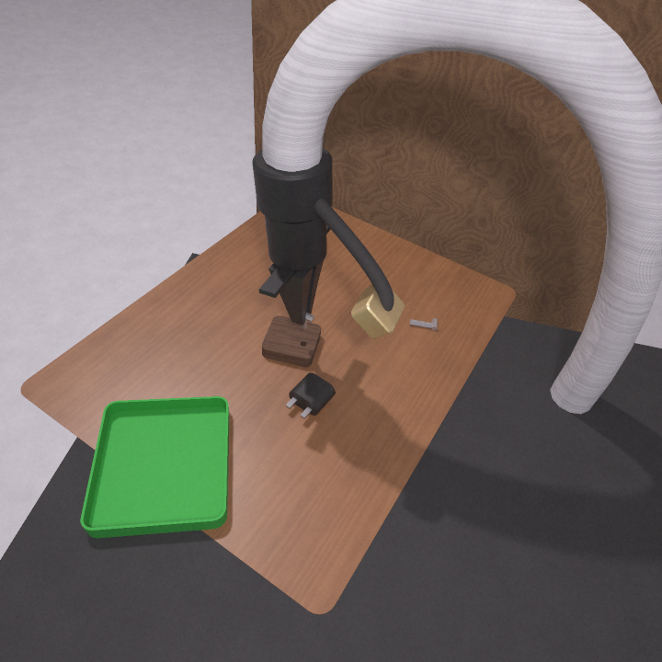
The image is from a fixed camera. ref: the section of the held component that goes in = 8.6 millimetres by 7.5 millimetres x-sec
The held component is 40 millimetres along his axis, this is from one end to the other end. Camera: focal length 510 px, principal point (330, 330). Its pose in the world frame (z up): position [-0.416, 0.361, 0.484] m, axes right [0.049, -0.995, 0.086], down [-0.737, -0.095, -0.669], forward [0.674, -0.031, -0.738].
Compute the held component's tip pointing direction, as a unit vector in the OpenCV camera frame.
[-0.03, 0.37, 0.93]

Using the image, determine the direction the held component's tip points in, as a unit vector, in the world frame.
[0.35, -0.04, -0.93]

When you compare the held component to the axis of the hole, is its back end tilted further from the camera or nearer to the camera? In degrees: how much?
Hard to tell from this view: probably between 42° nearer and 6° further. I'd look again from closer, or from another side.

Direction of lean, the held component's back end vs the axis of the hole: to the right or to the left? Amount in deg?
Hard to tell from this view: probably between 7° left and 30° right. I'd look again from closer, or from another side.

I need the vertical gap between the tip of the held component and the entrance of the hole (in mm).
34 mm

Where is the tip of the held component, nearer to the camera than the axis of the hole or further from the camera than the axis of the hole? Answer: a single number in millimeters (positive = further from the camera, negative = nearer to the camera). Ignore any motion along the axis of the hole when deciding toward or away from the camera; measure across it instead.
0

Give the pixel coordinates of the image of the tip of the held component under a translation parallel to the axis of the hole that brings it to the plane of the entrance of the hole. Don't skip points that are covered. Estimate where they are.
(303, 343)

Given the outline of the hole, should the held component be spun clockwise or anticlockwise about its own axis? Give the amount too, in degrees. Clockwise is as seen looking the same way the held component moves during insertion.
Unclear from this view: probably between 3° clockwise and 43° anticlockwise. I'd look again from closer, or from another side.

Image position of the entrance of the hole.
(303, 343)

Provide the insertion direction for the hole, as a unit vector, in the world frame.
[0.00, 0.00, -1.00]

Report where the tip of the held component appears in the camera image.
(304, 326)

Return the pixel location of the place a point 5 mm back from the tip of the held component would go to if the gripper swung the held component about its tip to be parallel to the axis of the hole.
(304, 323)

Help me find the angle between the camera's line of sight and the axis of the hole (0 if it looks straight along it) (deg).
41°
